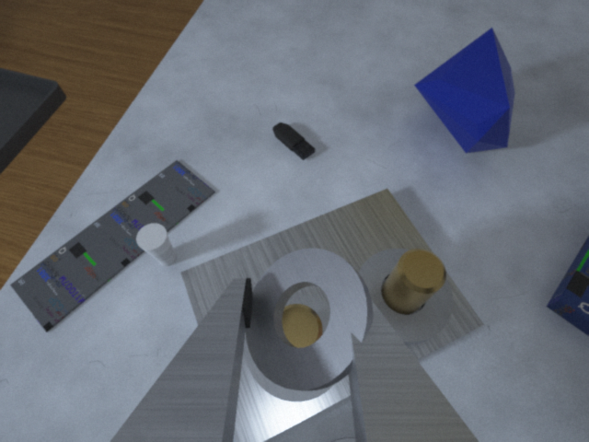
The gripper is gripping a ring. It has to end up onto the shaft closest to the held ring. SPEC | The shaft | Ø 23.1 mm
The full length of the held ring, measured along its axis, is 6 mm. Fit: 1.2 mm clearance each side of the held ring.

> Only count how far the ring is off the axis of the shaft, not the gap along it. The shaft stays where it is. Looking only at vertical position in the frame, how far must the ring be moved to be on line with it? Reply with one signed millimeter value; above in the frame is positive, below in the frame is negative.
-1.0 mm
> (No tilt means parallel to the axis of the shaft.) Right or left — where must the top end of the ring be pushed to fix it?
It must be pushed to the right.
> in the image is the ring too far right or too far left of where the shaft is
too far right
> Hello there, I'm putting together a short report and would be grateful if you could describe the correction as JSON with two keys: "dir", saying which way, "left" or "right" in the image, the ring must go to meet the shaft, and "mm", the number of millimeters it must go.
{"dir": "left", "mm": 4.7}
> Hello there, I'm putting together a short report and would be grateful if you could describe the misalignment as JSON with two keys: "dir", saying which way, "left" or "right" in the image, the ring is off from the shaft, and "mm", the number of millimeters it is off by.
{"dir": "right", "mm": 4.7}
